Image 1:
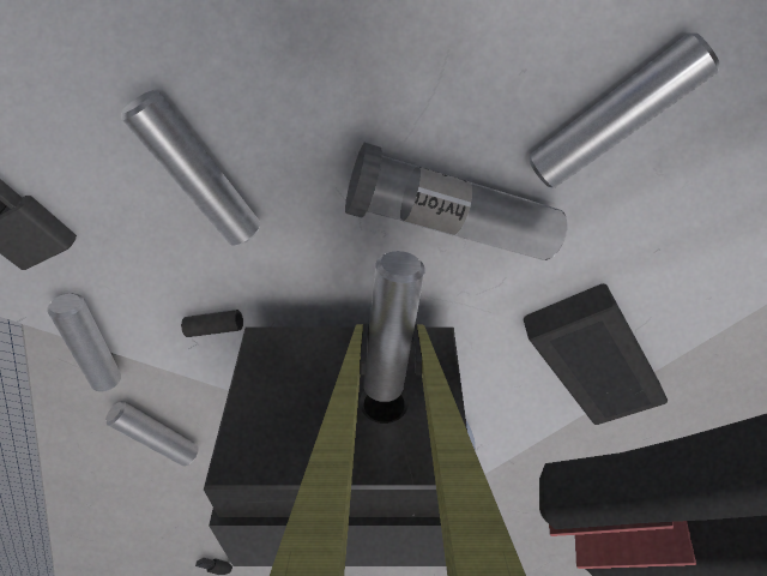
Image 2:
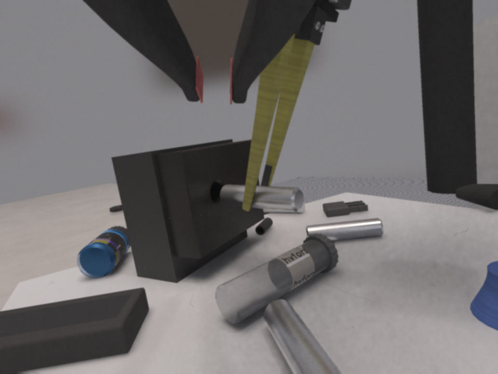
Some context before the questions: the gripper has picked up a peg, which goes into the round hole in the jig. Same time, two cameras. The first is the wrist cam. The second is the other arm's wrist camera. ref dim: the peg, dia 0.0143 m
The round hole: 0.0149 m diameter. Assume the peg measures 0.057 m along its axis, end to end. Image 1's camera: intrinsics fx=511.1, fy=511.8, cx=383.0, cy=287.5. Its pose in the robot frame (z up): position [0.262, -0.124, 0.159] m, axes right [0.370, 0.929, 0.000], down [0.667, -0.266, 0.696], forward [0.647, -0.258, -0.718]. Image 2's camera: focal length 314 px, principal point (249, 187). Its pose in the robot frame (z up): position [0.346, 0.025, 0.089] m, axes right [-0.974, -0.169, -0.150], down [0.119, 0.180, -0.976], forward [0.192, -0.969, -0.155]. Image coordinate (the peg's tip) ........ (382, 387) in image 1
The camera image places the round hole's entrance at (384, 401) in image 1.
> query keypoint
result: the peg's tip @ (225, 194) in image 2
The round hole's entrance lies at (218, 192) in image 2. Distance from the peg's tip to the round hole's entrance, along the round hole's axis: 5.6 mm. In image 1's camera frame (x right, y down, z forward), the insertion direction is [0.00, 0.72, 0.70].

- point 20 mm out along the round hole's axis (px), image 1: (384, 368)
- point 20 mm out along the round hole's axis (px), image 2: (242, 191)
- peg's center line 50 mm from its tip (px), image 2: (289, 199)
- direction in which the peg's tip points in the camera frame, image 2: [-0.80, -0.03, 0.60]
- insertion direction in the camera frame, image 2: [-0.84, 0.04, 0.54]
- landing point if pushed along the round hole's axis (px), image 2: (219, 195)
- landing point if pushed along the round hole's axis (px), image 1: (382, 396)
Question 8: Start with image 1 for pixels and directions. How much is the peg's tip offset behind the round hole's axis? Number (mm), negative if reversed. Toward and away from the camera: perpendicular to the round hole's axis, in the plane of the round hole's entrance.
2.2
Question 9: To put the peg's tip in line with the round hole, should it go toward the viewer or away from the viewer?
toward
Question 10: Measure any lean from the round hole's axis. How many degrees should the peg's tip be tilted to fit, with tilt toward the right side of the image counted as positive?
5°
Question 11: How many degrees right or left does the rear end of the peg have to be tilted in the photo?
5° left.
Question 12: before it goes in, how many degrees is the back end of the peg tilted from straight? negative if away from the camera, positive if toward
-3°
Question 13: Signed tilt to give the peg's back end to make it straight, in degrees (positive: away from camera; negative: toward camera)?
-3°
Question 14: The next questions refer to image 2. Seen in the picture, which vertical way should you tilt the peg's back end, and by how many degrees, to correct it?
Up, 4°
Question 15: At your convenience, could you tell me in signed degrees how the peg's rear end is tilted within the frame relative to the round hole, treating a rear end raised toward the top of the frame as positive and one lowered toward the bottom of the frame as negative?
-4°
